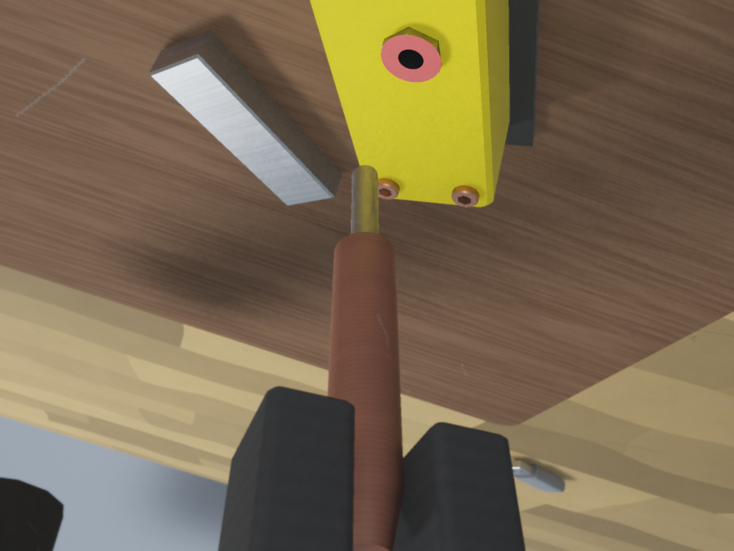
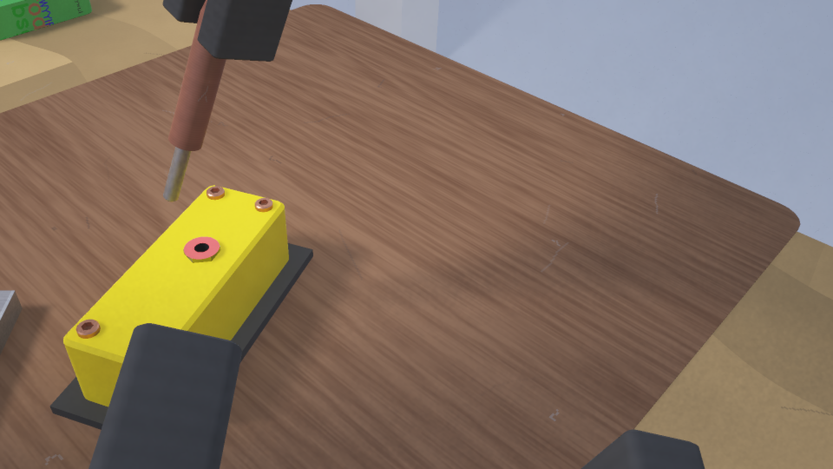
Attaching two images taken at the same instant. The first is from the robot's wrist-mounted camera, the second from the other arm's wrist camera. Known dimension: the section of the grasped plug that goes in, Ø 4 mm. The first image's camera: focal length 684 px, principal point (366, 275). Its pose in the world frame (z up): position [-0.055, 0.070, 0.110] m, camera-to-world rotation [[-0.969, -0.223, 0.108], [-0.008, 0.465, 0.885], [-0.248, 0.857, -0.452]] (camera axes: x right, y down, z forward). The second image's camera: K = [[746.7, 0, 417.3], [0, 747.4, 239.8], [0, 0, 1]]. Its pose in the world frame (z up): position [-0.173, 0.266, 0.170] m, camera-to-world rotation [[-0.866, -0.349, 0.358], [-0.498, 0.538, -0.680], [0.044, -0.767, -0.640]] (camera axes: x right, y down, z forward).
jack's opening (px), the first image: (410, 59)
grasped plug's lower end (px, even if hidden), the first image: (365, 172)
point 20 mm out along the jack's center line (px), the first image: (381, 155)
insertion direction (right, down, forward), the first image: [0.25, -0.86, 0.45]
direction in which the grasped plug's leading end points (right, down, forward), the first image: [0.00, -0.73, 0.69]
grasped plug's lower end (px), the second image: (170, 198)
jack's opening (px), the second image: (201, 247)
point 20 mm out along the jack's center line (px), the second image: (191, 191)
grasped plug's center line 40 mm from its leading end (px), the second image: (205, 64)
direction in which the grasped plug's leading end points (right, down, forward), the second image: [-0.38, 0.78, 0.50]
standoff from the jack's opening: 20.0 mm
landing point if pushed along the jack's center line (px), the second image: (181, 254)
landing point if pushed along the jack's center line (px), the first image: (394, 80)
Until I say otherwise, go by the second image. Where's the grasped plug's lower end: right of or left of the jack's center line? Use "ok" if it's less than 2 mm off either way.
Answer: left
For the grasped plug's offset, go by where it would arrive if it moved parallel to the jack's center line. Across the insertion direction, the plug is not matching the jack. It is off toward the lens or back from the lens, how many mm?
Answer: Toward the lens, 1.6 mm.
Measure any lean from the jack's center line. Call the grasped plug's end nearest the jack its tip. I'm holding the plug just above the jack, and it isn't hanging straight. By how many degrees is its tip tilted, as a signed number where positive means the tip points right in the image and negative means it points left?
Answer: -21°
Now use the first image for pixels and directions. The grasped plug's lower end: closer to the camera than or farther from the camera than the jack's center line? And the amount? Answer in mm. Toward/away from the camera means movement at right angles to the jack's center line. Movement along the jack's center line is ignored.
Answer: farther, 5.7 mm
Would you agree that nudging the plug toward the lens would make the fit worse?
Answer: No
